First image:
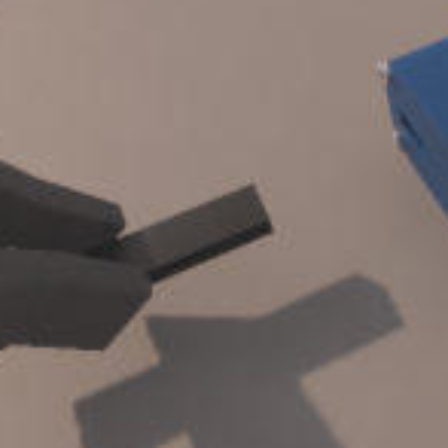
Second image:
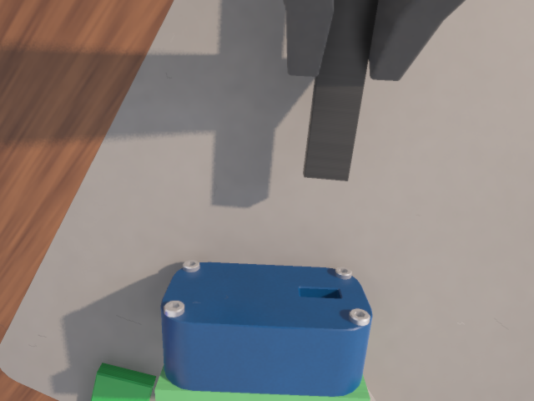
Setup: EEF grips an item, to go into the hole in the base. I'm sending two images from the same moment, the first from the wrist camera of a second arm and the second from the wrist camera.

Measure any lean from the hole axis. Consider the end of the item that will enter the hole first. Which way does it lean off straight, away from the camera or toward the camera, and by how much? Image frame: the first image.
Toward the camera, 2°
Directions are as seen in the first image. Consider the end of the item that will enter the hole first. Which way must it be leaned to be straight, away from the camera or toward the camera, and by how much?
Away from the camera, 2°
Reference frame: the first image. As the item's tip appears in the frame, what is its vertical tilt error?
Tip tilted down
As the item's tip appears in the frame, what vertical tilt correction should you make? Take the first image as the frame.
Tip tilted up
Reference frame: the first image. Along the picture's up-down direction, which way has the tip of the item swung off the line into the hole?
Downward
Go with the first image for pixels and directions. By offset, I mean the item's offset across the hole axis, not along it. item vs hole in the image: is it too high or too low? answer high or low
low
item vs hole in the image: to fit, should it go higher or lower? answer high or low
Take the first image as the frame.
high
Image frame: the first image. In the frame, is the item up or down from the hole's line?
It's down from the line in the frame.
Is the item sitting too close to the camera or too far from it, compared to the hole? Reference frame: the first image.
Too close
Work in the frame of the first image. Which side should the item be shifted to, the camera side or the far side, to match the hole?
The far side, 1.7 mm.
